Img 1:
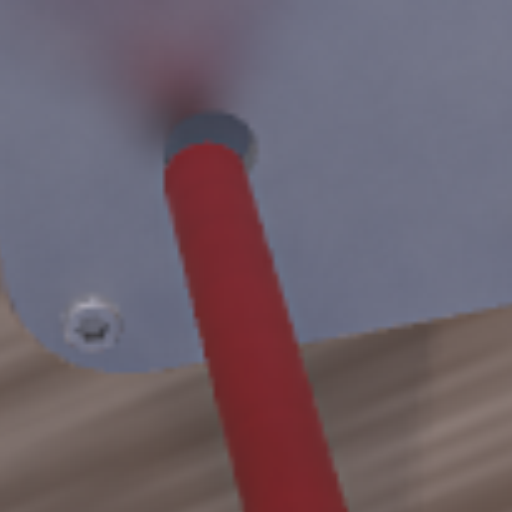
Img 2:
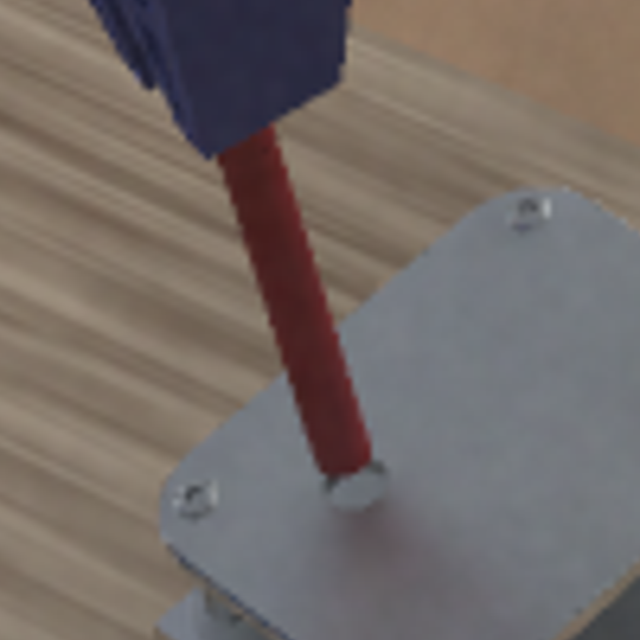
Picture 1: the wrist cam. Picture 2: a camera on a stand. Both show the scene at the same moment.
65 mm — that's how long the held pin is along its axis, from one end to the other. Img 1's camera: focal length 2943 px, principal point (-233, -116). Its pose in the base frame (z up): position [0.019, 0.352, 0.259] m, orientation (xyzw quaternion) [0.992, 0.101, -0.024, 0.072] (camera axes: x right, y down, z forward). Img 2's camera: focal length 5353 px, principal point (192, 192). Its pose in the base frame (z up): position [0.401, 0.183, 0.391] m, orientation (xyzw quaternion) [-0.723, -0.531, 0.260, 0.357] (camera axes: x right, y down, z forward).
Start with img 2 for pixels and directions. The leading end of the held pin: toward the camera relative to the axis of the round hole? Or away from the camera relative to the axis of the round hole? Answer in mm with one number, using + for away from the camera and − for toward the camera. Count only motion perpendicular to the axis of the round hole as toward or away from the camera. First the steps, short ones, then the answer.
Img 2: leading end at (344, 457), round hole at (355, 482)
Img 1: leading end at (203, 176), round hole at (210, 152)
Let g be the gap along the axis, d the offset away from img 2's camera, and s the offset to the right in img 2
s ≈ -0.3 mm
In img 2 it looks 2.5 mm out along the axis: 0.63 g + 0.77 d = 2.5
In img 1 it looks 1.4 mm out along the axis: 0.51 g - 0.48 d - 0.71 s = 1.4
Solving: g = 3.0 mm, d = 0.8 mm
=> 0.8
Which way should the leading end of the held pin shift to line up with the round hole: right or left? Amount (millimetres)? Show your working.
Leading end at (344, 457), round hole at (355, 482)
Gap along the axis ≈ 3.0 mm
Pushed straight in, it lands at (350, 477)
Its miss has a component of 3.3 px left
Scale that way ≈ 10.75 px/mm
Offset = 3.3 / 10.75 = 0.3 mm
=> 0.3 mm right
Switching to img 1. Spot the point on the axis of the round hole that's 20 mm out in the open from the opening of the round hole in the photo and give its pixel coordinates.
(255, 315)
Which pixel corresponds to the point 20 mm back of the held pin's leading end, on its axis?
(249, 343)
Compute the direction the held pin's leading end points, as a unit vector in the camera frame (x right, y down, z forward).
[0.00, -0.41, 0.91]
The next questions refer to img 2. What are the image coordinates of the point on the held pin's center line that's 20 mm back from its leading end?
(301, 321)
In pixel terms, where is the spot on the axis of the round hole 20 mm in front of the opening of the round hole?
(313, 348)
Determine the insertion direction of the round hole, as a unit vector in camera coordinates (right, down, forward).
[0.21, 0.65, 0.73]
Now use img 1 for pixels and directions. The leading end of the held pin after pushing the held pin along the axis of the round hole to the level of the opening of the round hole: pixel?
(197, 153)
